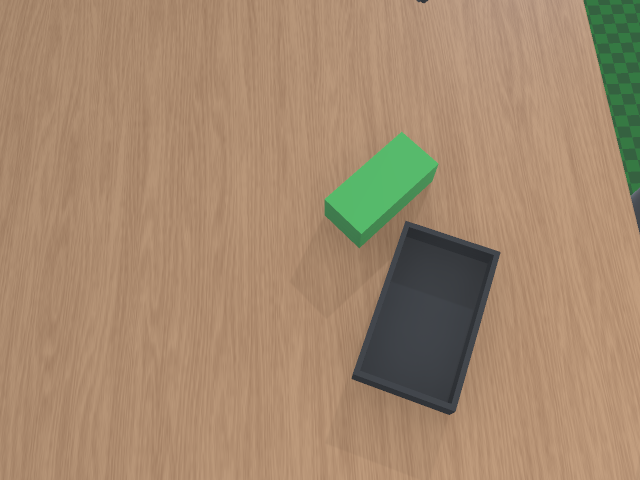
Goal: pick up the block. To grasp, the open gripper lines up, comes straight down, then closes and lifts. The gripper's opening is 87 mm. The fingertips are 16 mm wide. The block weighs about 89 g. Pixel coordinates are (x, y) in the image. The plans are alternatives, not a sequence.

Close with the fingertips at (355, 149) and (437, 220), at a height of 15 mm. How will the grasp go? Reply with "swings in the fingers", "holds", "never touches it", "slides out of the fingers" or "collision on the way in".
holds

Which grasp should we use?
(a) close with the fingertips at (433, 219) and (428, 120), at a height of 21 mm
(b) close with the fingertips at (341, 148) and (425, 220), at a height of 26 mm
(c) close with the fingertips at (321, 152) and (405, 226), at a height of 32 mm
(b)

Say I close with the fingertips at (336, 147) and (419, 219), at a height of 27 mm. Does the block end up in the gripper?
Yes
